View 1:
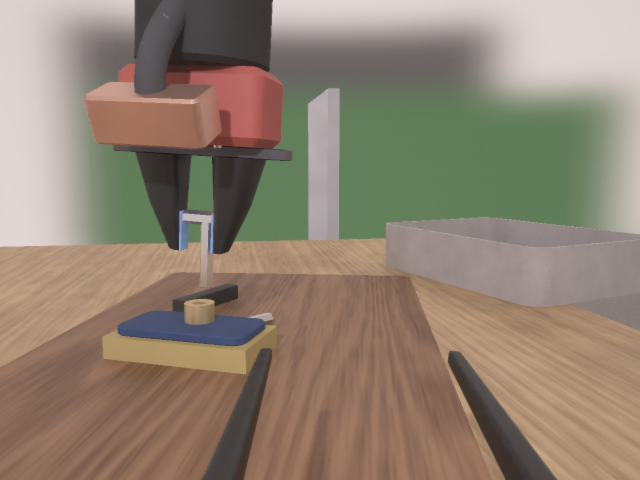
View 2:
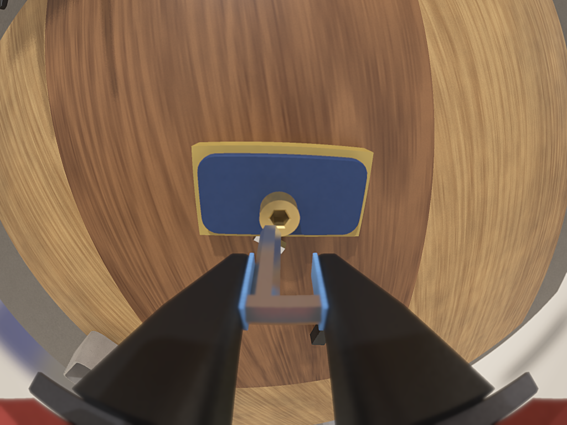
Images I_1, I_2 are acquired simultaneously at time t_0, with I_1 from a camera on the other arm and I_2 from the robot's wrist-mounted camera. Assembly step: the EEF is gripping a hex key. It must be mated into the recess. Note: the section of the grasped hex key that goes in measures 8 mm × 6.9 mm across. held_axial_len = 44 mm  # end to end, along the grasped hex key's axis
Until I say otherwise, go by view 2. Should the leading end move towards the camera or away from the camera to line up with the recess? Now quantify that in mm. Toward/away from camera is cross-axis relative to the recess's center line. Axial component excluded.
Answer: 1.0 mm towards
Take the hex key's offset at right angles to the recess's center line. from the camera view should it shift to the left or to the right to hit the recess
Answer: to the right
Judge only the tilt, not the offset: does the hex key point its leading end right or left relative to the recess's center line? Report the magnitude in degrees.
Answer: 3° right
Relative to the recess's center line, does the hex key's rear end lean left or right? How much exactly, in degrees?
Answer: 3° left
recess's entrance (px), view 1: (199, 302)
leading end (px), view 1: (205, 286)
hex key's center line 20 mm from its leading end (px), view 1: (206, 252)
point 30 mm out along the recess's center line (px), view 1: (197, 250)
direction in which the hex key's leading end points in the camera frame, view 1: [-0.06, 0.99, 0.15]
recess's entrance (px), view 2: (279, 219)
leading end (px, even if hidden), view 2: (270, 232)
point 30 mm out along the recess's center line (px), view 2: (284, 262)
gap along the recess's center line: 9.1 mm
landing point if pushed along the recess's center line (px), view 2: (270, 221)
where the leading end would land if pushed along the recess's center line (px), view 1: (206, 302)
